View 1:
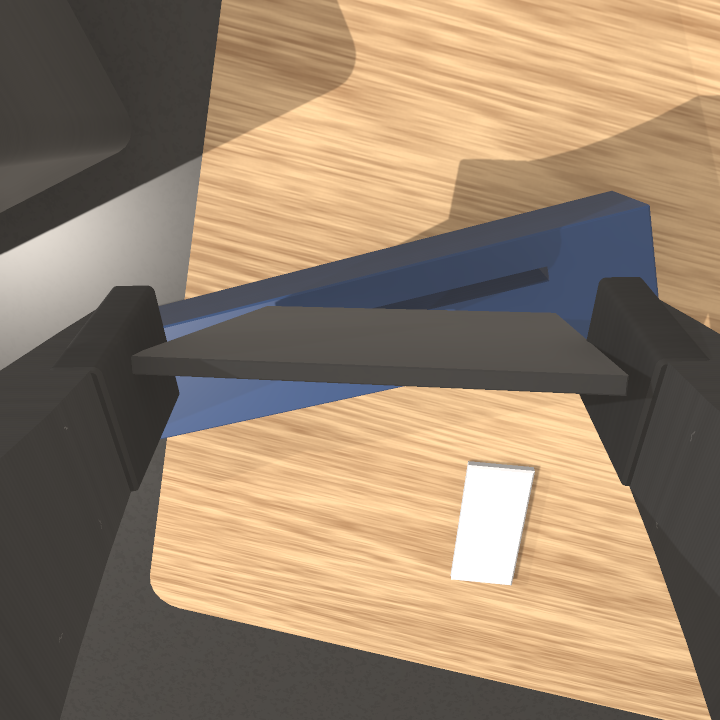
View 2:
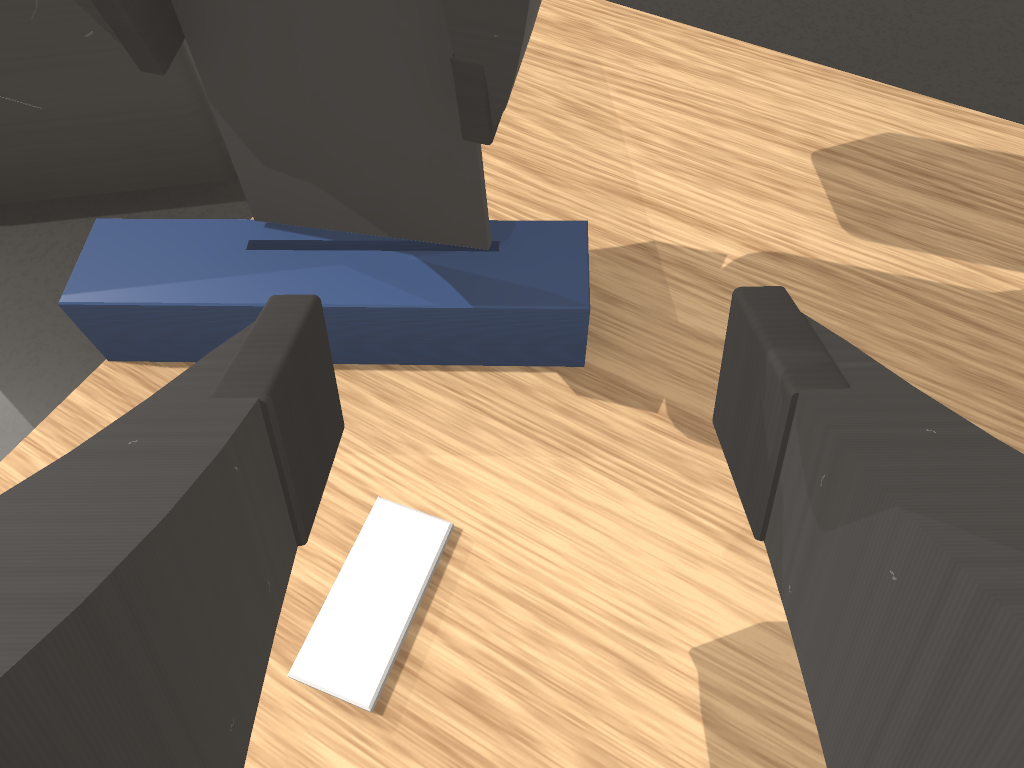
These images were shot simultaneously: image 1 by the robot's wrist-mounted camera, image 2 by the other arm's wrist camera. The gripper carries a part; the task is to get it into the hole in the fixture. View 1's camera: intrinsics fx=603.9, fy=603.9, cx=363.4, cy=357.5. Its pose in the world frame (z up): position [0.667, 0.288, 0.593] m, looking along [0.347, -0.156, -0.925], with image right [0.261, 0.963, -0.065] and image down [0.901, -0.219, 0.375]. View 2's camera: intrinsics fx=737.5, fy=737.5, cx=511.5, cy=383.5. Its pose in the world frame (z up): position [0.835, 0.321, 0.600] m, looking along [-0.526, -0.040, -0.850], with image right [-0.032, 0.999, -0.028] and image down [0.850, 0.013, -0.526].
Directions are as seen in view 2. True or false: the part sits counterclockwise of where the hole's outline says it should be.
False.
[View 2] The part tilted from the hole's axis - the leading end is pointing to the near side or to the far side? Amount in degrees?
near side, 11.9°
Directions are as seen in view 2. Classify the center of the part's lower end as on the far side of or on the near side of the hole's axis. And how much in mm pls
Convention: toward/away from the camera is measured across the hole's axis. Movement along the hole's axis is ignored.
near side, 0.1 mm
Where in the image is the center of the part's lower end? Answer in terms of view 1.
(405, 314)
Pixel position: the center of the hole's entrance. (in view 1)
(405, 307)
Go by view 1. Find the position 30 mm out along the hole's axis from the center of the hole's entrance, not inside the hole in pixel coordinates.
(405, 356)
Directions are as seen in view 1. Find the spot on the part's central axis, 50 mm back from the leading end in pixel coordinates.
(372, 359)
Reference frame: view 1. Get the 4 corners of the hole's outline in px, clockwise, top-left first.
(270, 332), (547, 266), (549, 281), (275, 345)
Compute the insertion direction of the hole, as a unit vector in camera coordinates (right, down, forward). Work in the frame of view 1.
[0.06, -0.38, 0.92]
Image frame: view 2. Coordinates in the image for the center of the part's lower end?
(368, 232)
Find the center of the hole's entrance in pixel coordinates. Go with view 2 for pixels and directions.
(372, 245)
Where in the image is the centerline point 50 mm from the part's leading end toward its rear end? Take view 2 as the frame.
(316, 23)
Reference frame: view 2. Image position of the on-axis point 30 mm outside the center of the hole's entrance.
(346, 152)
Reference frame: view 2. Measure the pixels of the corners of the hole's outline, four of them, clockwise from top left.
(248, 239), (499, 241), (498, 251), (246, 249)
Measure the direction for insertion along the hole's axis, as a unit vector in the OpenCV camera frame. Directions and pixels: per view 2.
[0.03, 0.53, 0.85]
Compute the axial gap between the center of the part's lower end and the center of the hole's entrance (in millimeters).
4.9 mm
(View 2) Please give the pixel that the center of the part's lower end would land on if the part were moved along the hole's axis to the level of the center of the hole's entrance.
(372, 245)
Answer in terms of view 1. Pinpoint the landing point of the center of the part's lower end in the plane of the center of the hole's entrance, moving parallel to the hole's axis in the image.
(405, 308)
